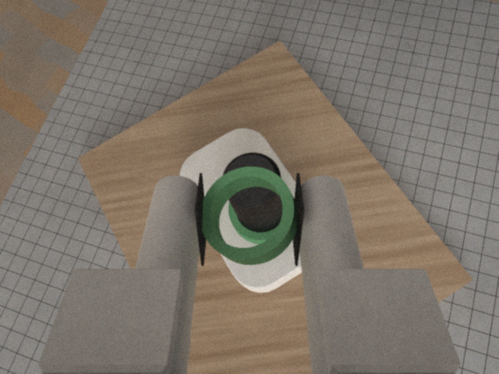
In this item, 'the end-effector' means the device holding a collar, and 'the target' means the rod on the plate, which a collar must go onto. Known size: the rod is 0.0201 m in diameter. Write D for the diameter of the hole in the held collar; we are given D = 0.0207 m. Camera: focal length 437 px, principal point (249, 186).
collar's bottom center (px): (252, 219)
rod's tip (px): (250, 177)
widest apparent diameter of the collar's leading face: 92 px
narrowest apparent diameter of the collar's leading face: 84 px
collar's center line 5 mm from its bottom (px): (248, 214)
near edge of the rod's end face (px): (259, 199)
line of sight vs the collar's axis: 23 degrees
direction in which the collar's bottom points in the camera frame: [0.26, 0.36, 0.90]
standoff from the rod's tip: 0.0127 m
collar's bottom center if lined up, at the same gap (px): (245, 162)
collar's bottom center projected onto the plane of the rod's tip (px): (257, 230)
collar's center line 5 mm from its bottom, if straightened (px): (250, 214)
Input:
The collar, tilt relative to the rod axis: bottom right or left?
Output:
right
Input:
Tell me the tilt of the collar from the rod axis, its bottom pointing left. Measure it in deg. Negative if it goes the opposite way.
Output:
-7
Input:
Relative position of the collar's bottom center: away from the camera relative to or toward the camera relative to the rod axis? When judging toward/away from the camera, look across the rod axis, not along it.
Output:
toward
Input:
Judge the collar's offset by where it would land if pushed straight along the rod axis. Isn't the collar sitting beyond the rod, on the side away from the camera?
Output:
No
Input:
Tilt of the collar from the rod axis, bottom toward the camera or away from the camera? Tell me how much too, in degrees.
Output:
4 degrees toward
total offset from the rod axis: 0.0185 m
